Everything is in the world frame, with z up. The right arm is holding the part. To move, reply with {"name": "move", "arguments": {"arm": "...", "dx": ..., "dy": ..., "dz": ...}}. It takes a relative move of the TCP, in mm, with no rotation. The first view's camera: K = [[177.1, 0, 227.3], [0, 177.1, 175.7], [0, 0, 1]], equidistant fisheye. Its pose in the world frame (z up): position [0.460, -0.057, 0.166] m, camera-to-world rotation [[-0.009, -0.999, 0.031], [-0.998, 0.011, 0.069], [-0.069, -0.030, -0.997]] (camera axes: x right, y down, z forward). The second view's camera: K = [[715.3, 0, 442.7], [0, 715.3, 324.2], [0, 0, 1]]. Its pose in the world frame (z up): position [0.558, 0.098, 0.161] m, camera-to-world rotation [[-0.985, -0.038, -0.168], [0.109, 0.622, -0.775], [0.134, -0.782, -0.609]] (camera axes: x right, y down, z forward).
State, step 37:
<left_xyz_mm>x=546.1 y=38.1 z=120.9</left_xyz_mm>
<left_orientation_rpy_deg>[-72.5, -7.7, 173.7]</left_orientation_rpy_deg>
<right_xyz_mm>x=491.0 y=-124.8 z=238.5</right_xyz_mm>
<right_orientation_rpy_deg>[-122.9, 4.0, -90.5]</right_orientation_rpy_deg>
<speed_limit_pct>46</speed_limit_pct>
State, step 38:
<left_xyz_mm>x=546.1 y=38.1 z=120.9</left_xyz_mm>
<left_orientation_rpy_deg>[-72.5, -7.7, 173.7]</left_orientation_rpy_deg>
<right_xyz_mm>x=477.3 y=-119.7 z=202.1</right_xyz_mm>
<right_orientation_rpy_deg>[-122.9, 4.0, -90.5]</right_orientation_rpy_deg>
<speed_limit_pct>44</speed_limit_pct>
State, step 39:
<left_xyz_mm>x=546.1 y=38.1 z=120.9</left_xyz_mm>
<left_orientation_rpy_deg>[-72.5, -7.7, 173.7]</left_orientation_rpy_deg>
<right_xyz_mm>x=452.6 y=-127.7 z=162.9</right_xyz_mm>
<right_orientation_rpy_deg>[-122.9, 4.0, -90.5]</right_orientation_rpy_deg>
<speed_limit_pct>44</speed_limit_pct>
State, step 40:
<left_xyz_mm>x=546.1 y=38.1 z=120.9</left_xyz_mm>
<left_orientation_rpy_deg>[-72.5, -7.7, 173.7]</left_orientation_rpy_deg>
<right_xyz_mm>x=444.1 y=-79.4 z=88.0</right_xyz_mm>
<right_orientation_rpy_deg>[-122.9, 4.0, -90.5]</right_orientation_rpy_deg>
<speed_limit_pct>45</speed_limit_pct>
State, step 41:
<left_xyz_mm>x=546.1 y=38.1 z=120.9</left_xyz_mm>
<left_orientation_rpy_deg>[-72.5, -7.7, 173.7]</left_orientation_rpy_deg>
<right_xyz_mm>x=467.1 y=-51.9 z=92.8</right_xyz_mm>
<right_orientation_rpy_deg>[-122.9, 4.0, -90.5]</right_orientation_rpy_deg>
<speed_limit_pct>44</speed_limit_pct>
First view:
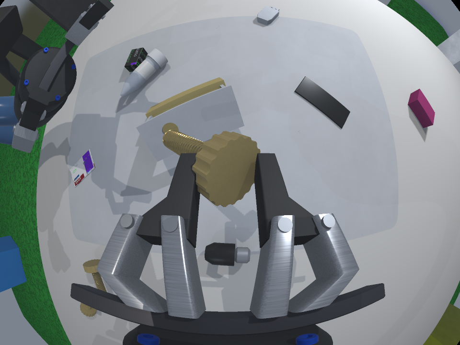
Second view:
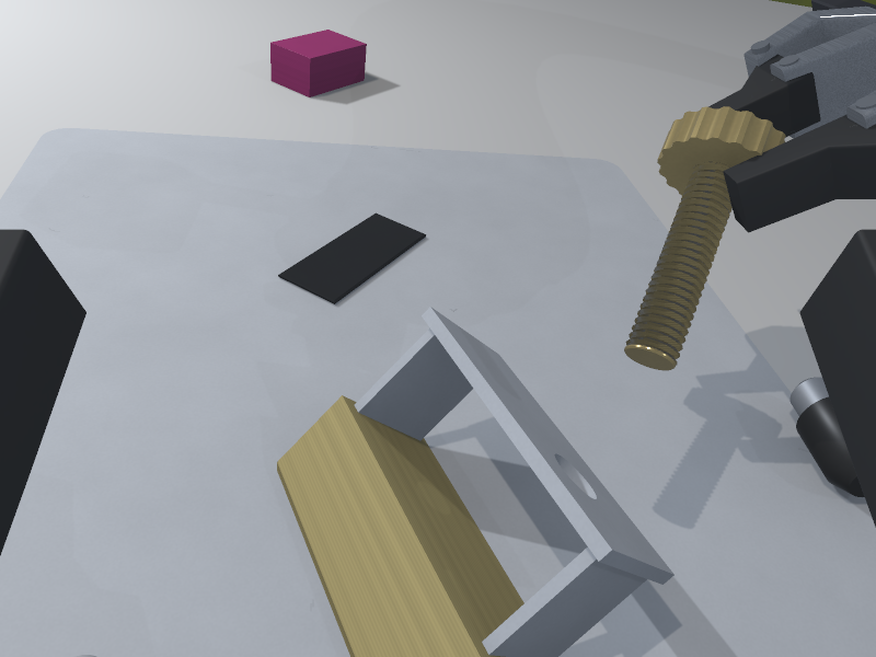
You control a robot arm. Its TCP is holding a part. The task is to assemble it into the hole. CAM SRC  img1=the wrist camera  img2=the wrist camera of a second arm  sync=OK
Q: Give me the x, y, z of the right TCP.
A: x=467.1 y=-51.9 z=92.8

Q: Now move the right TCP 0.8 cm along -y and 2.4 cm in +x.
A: {"name": "move", "arguments": {"arm": "right", "dx": 24.0, "dy": -8.0, "dz": 0.0}}

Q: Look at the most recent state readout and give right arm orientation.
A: [-122.9, 4.0, -90.5]

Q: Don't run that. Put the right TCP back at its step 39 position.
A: {"name": "move", "arguments": {"arm": "right", "dx": -14.5, "dy": -75.8, "dz": 70.1}}
